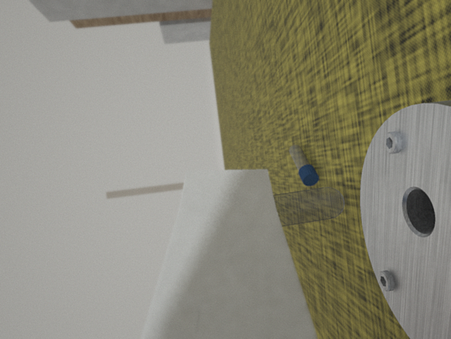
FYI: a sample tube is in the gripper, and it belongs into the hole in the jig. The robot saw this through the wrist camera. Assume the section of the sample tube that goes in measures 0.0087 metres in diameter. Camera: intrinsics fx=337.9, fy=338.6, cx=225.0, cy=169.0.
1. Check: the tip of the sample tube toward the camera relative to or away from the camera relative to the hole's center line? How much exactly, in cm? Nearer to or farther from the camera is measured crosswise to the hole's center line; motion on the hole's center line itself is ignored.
Away, 0.2 cm

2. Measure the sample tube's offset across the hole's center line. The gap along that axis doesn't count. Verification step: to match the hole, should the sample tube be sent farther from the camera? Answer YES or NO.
NO

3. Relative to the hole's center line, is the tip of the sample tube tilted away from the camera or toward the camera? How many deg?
Toward, 2°
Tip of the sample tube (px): [342, 200]
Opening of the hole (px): [417, 211]
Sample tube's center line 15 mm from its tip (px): [289, 208]
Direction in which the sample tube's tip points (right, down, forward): [0.99, -0.15, 0.06]
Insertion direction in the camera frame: [0.99, -0.12, 0.08]
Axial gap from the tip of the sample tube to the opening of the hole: 1.9 cm
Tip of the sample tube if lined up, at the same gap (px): [349, 221]
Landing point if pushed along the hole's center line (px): [408, 191]
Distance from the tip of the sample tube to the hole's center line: 0.6 cm
